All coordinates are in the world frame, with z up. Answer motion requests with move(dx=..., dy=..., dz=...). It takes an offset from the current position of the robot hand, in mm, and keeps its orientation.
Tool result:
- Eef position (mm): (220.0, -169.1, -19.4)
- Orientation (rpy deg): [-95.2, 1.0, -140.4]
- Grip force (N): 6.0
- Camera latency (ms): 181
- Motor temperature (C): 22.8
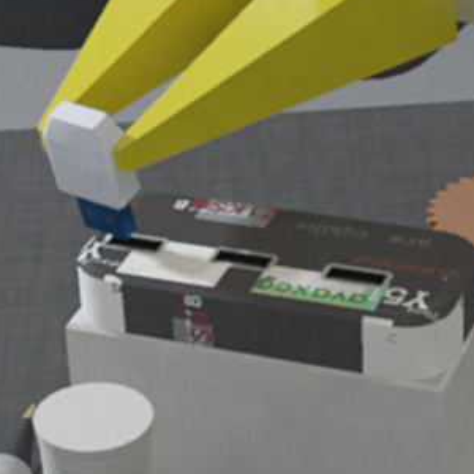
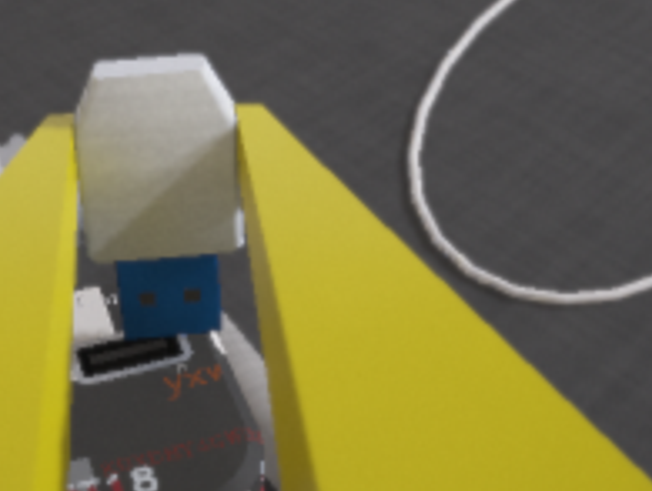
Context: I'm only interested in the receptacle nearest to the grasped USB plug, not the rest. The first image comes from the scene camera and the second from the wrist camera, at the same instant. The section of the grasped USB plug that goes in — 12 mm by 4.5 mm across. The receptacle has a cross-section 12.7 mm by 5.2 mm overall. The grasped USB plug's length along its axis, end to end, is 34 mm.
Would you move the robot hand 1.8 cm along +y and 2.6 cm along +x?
move(dx=26.0, dy=18.0, dz=0.0)
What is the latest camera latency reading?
181 ms
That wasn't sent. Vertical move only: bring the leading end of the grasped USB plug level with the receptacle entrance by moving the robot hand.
move(dx=0.0, dy=0.0, dz=-2.9)
